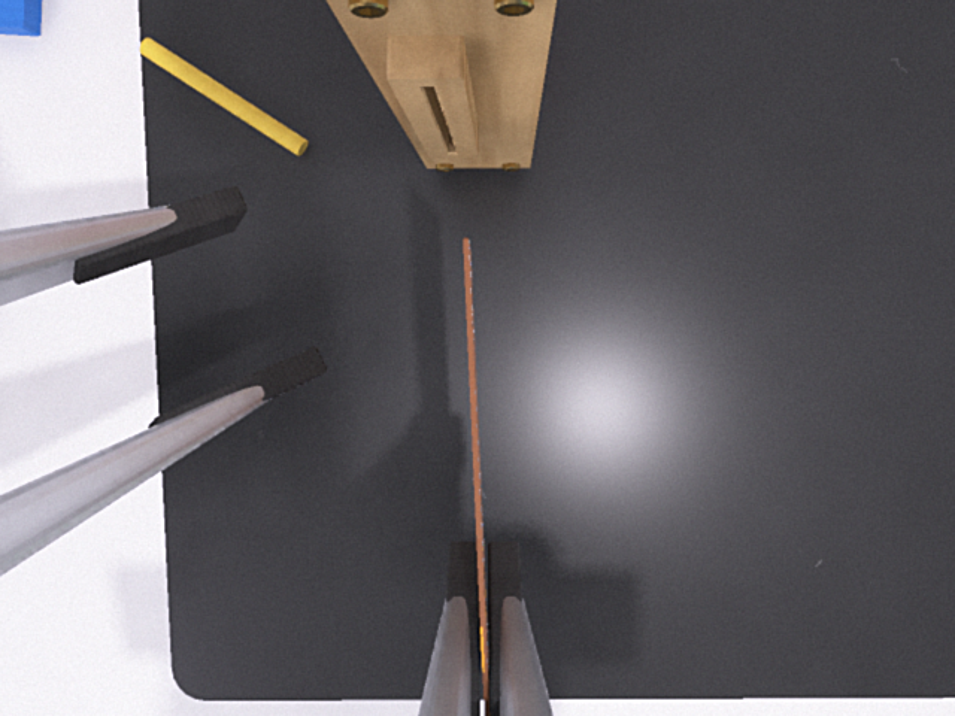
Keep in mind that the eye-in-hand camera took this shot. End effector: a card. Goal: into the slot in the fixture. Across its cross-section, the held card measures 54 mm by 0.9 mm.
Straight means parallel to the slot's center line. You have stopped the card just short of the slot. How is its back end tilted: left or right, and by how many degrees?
Right, 3°
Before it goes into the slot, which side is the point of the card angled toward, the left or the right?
It's angled toward the left.
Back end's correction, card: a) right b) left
b
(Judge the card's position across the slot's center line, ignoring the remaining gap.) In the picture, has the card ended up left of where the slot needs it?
No
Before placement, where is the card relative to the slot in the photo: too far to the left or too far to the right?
It's too far to the right.
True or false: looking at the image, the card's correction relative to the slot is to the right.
False
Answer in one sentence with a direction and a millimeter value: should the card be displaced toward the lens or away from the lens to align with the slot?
It should be displaced 2.1 mm toward the lens.
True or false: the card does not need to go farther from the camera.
True
